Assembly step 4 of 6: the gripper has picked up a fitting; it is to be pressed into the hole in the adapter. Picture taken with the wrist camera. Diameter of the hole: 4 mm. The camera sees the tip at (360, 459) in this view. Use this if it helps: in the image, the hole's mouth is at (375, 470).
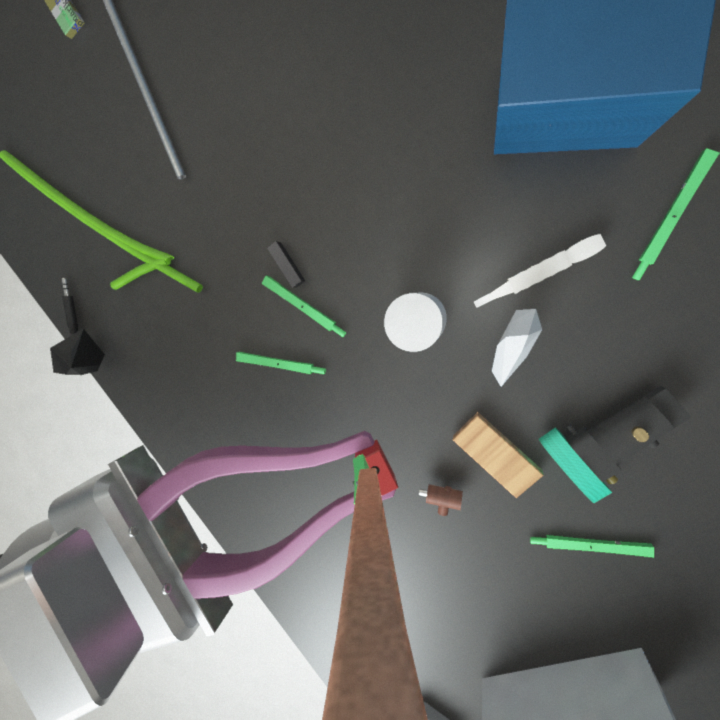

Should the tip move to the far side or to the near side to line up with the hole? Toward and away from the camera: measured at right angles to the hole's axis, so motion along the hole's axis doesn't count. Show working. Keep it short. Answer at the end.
Tip at (360, 459), hole at (375, 470)
Gap along the axis ≈ 8.1 mm
Pushed straight in, it lands at (360, 453)
Its miss has a component of 19.3 px to the near side
Scale that way ≈ 2.32 px/mm
Offset = 19.3 / 2.32 = 8.3 mm
So: Far side
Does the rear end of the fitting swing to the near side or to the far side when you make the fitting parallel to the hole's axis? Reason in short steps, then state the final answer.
If it were straight, the fitting would be seen about 19° from end-on
It's seen about 10° from end-on
Its rear end leans 19 - 10 = 9° to the near side, so its tip points to the far side
So: Far side
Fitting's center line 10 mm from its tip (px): (361, 464)
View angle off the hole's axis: 21 degrees
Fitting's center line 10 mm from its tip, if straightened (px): (361, 468)
